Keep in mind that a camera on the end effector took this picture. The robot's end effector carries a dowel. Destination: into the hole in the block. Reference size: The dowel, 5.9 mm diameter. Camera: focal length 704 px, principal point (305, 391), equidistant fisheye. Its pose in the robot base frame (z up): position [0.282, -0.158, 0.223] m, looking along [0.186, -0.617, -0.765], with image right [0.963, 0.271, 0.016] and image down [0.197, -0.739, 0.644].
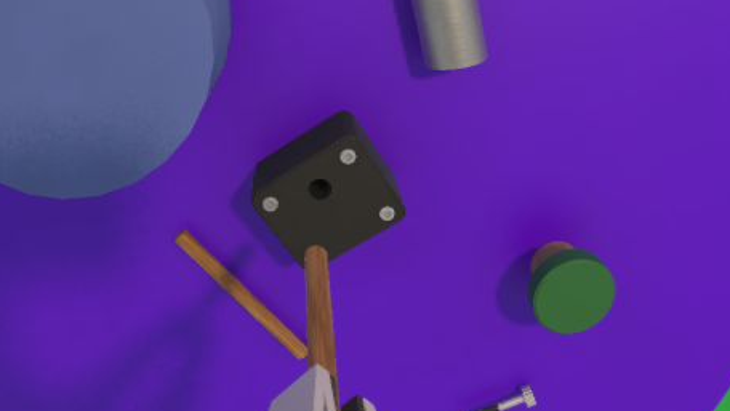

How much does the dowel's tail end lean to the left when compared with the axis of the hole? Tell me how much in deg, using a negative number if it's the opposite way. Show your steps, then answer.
Tip at (315, 254)
30 mm back along its center line: (319, 318)
If it were straight, that would be at (319, 318)
The difference has a component of 0.0 px to the right
At about 4.47 px/mm, that's 0.0 / 4.47 = 0.0 mm
Its tail end leans asin(0.0 / 30) = 0° that way
Answer: 0
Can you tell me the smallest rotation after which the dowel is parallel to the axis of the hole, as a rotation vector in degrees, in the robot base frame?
[0, 0, 0]
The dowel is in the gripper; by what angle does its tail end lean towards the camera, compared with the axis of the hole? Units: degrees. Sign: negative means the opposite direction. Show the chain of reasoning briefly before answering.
Tip at (315, 254)
30 mm back along its center line: (319, 318)
If it were straight, that would be at (319, 318)
The difference has a component of 0.0 px nearer to the camera
At about 3.69 px/mm, that's 0.0 / 3.69 = 0.0 mm
Its tail end leans asin(0.0 / 30) = 0° that way
Answer: 0
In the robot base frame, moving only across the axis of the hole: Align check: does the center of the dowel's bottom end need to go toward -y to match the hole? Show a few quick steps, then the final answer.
Move to the right ≈ 2.5 mm, along [0.94, 0.34, 0.00]
Move further from the camera ≈ -2.3 mm, along [0.34, -0.94, 0.00]
y: 2.5 × 0.34 + -2.3 × -0.94 = 3.0 mm
Answer: No
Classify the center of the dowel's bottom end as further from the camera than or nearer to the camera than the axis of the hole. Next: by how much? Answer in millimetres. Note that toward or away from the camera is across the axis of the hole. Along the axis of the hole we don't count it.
Further, 2.3 mm
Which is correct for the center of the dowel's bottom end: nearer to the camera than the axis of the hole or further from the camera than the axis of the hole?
Further
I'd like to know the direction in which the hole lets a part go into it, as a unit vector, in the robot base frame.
[0.00, 0.00, -1.00]
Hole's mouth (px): (320, 189)
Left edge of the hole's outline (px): (308, 190)
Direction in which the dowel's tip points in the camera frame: [-0.02, -0.64, 0.76]
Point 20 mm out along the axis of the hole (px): (322, 218)
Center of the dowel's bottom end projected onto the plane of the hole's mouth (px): (312, 196)
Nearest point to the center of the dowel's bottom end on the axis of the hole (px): (324, 245)
